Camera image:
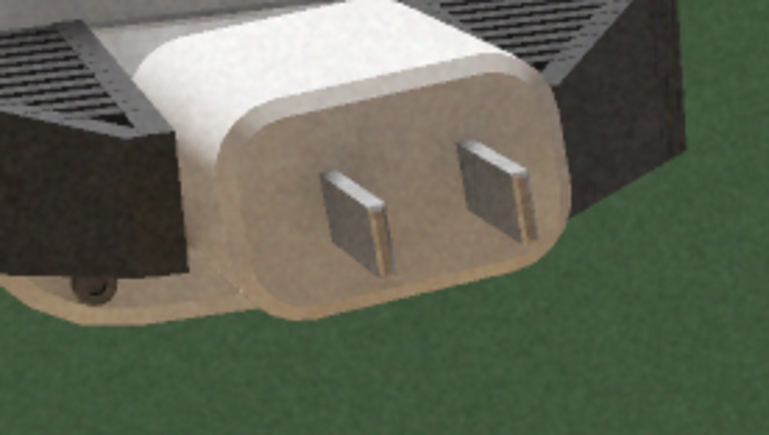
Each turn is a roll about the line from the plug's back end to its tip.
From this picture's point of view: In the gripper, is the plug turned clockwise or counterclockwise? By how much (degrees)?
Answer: 5° counterclockwise
